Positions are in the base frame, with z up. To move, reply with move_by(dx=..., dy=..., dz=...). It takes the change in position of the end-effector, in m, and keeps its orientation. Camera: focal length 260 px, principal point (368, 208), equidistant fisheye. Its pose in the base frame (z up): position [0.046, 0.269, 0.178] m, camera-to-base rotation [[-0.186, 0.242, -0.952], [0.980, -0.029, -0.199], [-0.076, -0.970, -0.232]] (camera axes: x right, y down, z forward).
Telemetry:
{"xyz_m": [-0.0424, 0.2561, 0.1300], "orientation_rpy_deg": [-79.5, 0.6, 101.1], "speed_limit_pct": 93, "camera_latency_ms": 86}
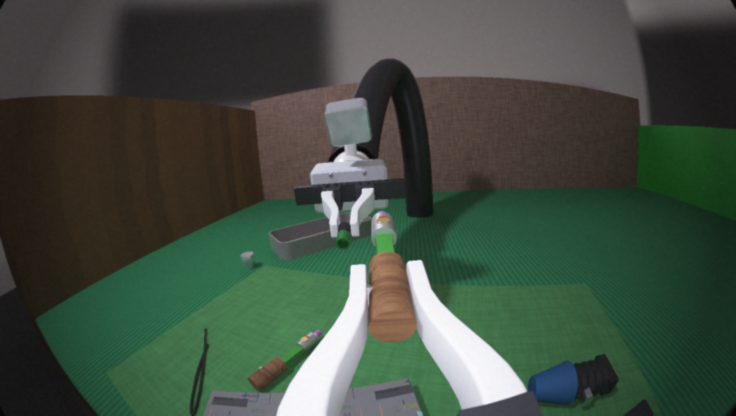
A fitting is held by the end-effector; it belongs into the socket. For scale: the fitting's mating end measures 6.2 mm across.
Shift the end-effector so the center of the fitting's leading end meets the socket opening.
move_by(dx=-0.0094, dy=-0.0292, dz=-0.0218)
